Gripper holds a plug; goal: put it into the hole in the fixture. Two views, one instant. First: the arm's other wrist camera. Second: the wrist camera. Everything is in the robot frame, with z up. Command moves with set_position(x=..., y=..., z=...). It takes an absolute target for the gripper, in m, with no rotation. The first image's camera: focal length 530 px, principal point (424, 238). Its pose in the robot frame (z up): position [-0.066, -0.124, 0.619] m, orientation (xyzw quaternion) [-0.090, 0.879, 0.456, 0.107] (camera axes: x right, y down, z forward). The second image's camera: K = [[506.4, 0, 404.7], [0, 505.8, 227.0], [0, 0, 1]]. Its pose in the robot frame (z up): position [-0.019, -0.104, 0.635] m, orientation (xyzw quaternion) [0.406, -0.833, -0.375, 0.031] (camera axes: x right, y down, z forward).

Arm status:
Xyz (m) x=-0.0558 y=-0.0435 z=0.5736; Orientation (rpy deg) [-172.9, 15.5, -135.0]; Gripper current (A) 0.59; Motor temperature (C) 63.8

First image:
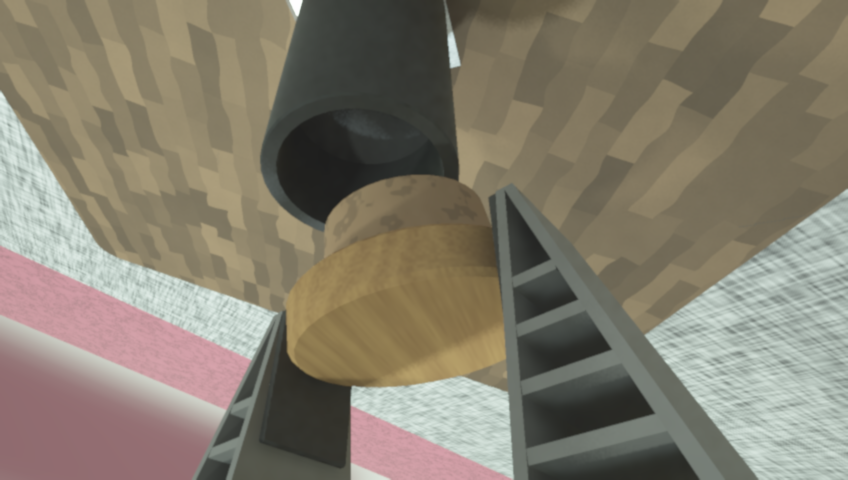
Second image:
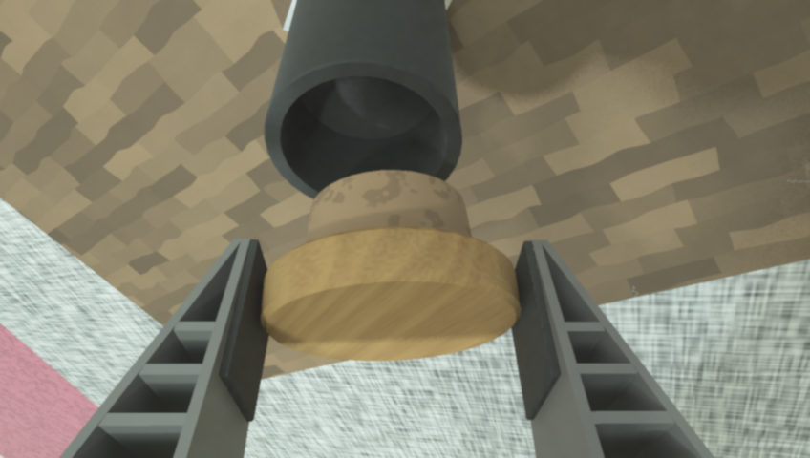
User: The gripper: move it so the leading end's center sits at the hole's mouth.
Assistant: set_position(x=-0.0440, y=-0.0449, z=0.5655)

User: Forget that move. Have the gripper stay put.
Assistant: set_position(x=-0.0558, y=-0.0435, z=0.5736)
